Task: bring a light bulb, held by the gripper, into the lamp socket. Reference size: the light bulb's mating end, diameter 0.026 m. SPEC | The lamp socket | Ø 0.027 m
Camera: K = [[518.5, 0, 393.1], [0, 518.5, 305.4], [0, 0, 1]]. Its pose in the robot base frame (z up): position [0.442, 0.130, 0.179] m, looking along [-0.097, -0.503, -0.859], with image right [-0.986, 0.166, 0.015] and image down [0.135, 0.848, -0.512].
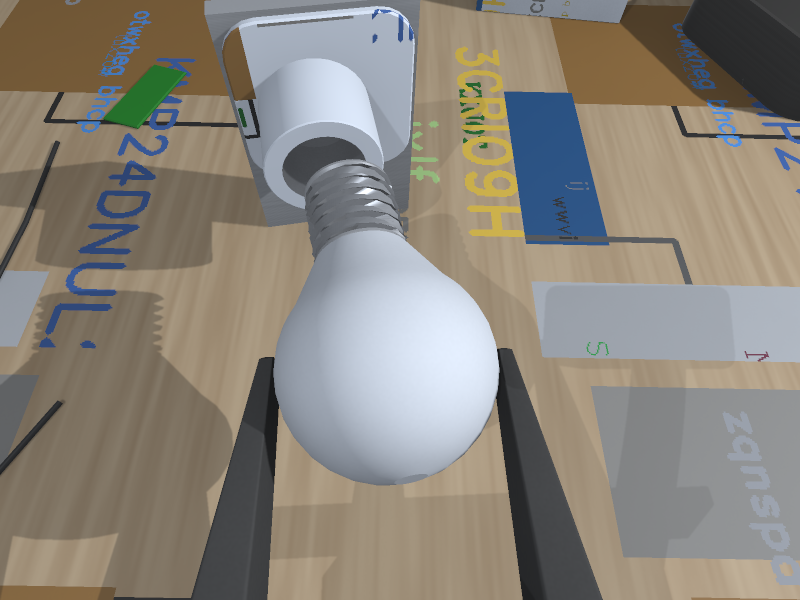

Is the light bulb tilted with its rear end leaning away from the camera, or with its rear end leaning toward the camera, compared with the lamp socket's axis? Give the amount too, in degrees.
0 degrees
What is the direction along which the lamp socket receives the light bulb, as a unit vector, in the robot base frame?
[0.02, -1.00, 0.00]
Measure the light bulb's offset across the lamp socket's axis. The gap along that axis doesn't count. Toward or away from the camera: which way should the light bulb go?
Away from the camera
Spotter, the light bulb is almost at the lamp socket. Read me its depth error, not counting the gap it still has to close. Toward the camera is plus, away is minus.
+8.6 mm
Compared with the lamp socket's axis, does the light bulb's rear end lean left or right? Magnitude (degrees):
right, 1 degree
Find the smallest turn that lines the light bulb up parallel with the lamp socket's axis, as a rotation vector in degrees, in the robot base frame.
[0, 0, -1]
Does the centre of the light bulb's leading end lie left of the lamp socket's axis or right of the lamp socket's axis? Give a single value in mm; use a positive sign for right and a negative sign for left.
5.6
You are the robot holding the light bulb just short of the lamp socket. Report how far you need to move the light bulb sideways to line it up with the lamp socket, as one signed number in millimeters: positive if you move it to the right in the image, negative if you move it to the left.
-5.6 mm
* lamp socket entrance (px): (325, 170)
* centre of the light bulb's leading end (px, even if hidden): (347, 190)
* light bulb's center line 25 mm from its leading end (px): (362, 259)
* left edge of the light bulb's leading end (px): (307, 197)
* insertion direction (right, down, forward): [-0.19, -0.85, 0.50]
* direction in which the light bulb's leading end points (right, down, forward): [-0.21, -0.84, 0.49]
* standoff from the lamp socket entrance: 18.2 mm
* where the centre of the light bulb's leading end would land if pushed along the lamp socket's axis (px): (338, 147)
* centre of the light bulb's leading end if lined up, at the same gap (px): (332, 213)
